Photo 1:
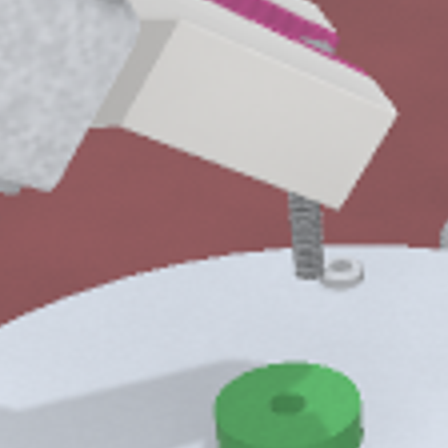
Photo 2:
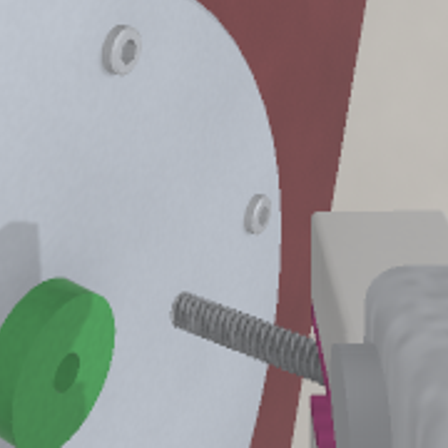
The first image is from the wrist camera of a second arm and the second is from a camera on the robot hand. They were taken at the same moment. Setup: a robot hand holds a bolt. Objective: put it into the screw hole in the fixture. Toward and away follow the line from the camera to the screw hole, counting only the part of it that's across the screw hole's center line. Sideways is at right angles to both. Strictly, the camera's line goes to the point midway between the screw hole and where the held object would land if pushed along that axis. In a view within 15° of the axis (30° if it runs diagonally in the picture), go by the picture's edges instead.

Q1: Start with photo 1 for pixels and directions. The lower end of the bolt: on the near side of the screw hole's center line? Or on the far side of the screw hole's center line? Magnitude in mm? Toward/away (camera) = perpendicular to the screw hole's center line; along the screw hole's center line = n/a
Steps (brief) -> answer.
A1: Photo 1: tip at [310, 273], screw hole at [287, 403]
Photo 2: tip at [179, 308], screw hole at [67, 372]
Let g be the gap along the axis, d the offset away from photo 1's camera, and s the offset to the right in photo 1
s ≈ 3.0 mm
In photo 1 it looks 12.1 mm out along the axis: 0.81 g + 0.58 d - 0.01 s = 12.1
In photo 2 it looks 6.4 mm out along the axis: 0.85 g - 0.31 d + 0.43 s = 6.4
Solving: g = 9.0 mm, d = 8.3 mm
Answer: 8.3 mm to the far side
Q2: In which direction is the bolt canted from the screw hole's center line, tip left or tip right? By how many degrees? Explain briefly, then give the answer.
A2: Tip at [310, 273]
10 mm back along its center line: [302, 177]
If it were straight, that would be at [303, 181]
The difference has a component of 0.5 px left
At about 10.97 px/mm, that's 0.5 / 10.97 = 0.0 mm
Its tail end leans asin(0.0 / 10) = 0° that way
Answer: 0°
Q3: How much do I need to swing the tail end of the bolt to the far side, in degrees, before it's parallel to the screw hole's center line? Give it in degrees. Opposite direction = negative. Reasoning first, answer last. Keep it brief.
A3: If it were straight, the bolt would be seen about 58° from end-on
It's seen about 62° from end-on
Its tail end leans 62 - 58 = 4° to the far side, so its tip points to the near side
Answer: -4
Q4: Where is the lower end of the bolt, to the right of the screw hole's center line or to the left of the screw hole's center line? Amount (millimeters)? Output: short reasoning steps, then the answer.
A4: Tip at [310, 273], screw hole at [287, 403]
Gap along the axis ≈ 9.0 mm
Pushed straight in, it lands at [315, 352]
Its miss has a component of 32.0 px right
Scale that way ≈ 10.54 px/mm
Offset = 32.0 / 10.54 = 3.0 mm
Answer: 3.0 mm right
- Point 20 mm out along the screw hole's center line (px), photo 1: [271, 219]
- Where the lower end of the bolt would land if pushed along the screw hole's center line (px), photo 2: [99, 271]
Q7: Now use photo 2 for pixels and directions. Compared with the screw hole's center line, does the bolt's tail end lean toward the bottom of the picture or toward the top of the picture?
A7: Up
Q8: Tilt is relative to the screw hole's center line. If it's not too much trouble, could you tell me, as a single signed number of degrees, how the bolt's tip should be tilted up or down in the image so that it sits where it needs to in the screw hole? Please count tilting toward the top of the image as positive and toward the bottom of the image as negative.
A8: +3°
